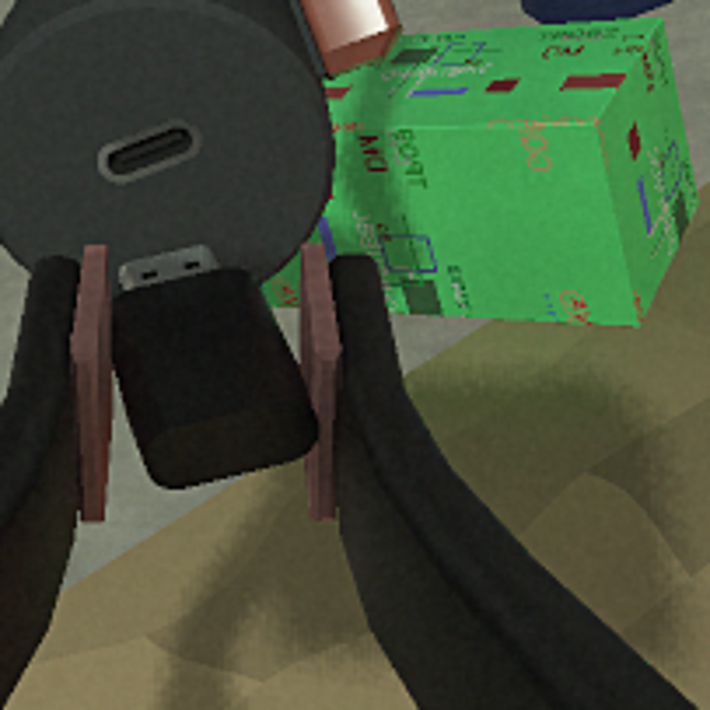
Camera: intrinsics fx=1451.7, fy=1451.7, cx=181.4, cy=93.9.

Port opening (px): (149, 151)
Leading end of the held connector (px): (166, 264)
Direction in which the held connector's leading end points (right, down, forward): [-0.18, -0.36, 0.91]
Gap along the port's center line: 13.0 mm
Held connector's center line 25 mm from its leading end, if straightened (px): (163, 457)
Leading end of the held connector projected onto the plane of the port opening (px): (167, 189)
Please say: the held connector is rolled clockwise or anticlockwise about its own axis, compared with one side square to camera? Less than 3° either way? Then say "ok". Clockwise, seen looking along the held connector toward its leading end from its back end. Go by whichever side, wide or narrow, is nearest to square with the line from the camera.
Clockwise
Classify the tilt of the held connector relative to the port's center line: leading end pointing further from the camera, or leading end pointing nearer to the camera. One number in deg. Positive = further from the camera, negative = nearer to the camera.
5
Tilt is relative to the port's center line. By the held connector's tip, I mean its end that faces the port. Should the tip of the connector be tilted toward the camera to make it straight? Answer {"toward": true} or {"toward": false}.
{"toward": true}
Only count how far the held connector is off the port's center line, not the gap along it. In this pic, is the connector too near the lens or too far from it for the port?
Too far
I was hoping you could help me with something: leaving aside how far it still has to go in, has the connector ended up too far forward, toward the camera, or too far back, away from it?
back
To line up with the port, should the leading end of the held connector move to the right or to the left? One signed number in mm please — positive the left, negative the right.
1.8
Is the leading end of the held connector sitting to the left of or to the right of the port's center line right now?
Right
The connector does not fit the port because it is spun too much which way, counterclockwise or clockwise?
clockwise
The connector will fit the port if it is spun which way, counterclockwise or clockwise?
counterclockwise
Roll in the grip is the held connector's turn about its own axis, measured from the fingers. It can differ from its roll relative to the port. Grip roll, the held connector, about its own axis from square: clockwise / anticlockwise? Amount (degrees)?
Anticlockwise, 8°
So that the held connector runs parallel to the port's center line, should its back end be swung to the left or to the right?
Left
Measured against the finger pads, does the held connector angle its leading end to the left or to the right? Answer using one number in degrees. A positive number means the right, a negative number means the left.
-11
